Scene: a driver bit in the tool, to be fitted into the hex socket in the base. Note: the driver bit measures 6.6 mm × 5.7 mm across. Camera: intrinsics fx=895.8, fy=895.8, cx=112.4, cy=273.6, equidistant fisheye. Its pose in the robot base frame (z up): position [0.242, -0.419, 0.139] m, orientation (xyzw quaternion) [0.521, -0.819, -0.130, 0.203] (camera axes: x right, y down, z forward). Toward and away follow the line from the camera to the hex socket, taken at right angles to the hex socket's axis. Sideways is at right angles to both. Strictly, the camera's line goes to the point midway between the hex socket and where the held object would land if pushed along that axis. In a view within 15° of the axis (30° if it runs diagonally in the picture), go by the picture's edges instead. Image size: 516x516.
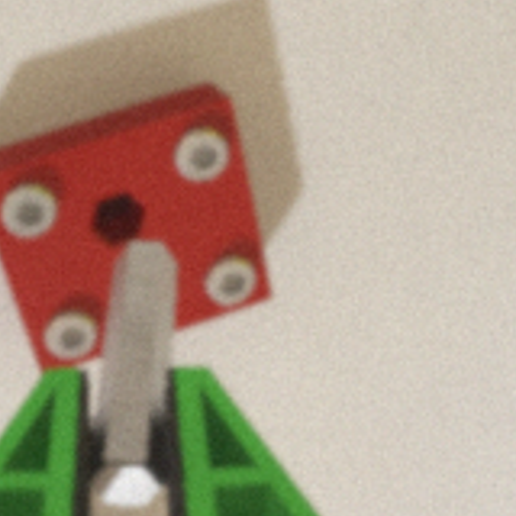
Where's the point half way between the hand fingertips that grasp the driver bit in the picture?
(128, 417)
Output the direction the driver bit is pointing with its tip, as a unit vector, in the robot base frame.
[0.09, -0.34, -0.94]
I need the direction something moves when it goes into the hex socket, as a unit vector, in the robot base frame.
[0.00, 0.00, -1.00]
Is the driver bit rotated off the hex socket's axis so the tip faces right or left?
Right
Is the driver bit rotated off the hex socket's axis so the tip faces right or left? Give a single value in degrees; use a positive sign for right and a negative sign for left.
20
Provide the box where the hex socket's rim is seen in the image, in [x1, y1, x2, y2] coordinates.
[93, 193, 146, 245]
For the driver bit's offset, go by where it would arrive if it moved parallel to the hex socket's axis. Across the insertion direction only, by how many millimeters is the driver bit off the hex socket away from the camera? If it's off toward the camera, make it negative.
-1.3 mm
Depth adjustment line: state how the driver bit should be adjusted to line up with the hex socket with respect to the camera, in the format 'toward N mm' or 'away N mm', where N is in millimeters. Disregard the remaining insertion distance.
away 1.3 mm
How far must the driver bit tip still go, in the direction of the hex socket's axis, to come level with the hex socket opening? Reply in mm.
15.3 mm
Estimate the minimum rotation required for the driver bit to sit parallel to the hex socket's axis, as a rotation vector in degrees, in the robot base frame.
[20, 5, 0]
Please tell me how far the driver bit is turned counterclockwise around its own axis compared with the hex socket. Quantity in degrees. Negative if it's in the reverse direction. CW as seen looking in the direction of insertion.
-13
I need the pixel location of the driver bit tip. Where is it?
(146, 261)
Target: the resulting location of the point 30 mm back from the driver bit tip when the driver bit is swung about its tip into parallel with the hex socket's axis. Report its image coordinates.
(232, 416)
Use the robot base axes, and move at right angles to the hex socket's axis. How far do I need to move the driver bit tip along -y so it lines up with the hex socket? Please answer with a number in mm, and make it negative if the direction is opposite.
-0.2
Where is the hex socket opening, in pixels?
(120, 219)
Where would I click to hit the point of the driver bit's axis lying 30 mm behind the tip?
(125, 478)
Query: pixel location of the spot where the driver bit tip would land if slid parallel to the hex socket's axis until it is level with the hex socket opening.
(117, 210)
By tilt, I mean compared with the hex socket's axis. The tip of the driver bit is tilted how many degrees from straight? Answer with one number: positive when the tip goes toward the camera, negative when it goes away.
+4°
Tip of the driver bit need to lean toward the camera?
No
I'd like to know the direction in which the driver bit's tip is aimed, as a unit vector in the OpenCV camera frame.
[0.08, -0.61, 0.78]
